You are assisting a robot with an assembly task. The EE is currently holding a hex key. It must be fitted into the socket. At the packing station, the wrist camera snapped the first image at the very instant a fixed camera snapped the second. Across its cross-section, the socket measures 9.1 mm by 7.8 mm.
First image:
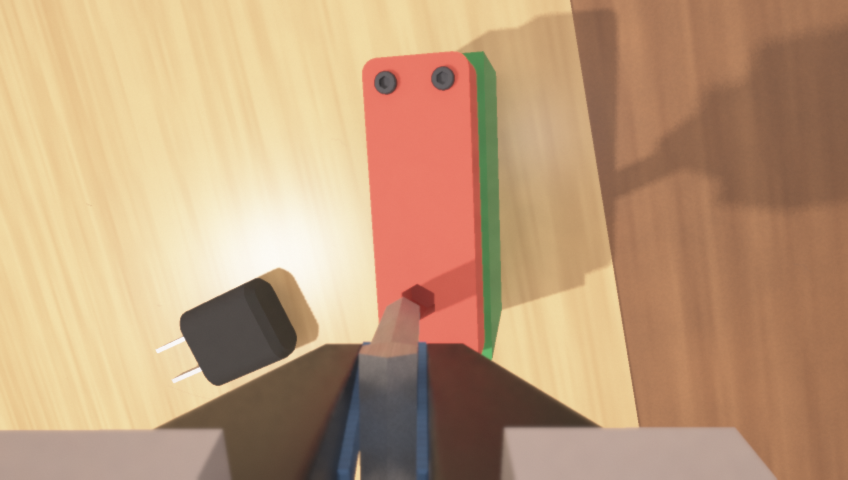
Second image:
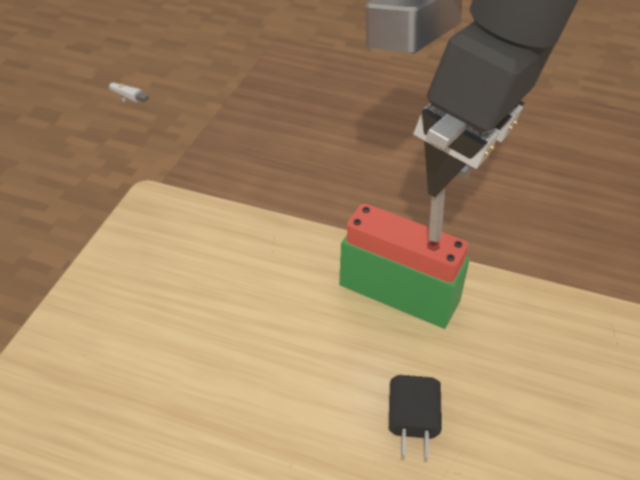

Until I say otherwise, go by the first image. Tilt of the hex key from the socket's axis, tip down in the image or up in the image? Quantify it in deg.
Down, 9°

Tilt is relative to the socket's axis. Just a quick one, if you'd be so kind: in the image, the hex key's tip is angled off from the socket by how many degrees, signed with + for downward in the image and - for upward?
+9°

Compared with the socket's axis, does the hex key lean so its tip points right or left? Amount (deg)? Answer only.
Left, 12°

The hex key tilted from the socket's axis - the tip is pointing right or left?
Left

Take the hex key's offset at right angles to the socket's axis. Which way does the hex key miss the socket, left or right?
left

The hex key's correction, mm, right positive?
1.6 mm

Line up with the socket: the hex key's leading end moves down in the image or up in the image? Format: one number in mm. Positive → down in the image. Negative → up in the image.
-0.6
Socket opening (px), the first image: x=418, y=302
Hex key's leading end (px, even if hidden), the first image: x=403, y=315
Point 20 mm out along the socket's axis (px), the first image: x=396, y=332
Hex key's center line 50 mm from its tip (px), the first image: x=388, y=385
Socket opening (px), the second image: x=433, y=246
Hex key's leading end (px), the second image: x=434, y=238
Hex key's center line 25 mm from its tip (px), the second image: x=437, y=202
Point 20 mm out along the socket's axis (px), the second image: x=437, y=222
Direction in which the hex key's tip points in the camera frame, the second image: [0.02, 0.85, 0.52]
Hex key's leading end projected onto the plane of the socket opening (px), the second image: x=433, y=248
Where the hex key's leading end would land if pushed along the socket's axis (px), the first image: x=411, y=304
